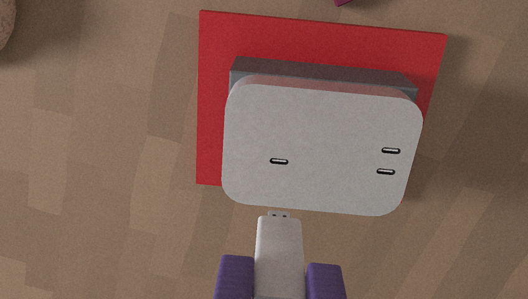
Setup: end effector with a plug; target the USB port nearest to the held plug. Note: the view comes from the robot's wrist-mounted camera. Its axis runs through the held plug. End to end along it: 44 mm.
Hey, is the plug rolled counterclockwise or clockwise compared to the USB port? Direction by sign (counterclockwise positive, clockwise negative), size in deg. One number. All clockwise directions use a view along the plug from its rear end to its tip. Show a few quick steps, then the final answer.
Across its tip, its midline runs from (267, 212) to (290, 214)
Matched to the USB port, that would run from (267, 212) to (290, 214)
So it's rolled about 0°
So: 0
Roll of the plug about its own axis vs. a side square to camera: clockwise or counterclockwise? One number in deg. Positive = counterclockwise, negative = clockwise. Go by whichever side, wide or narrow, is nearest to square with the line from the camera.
-6
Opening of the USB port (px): (279, 161)
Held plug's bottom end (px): (279, 213)
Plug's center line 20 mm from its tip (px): (278, 248)
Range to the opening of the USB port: 18.6 cm
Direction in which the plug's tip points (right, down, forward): [0.03, -0.42, 0.91]
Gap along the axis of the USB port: 42.4 mm
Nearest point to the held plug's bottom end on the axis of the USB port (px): (279, 213)
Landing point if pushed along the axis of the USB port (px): (279, 161)
